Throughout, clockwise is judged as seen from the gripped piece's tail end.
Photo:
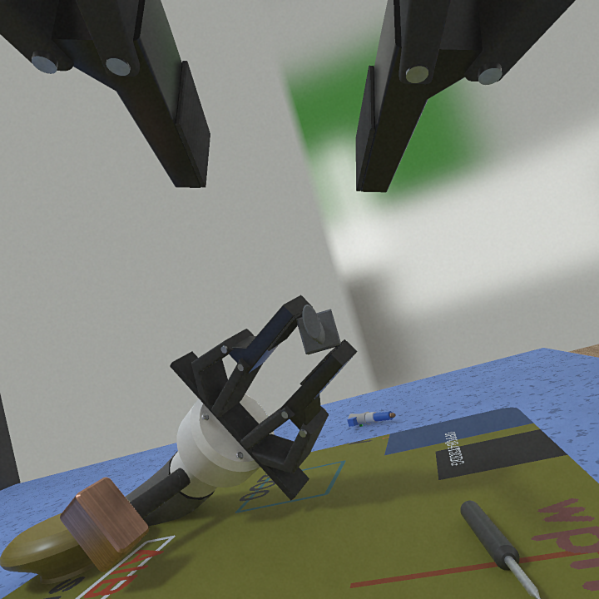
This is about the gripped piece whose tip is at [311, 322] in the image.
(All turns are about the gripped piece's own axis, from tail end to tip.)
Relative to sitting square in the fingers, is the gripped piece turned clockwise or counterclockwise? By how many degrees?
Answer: 29° counterclockwise
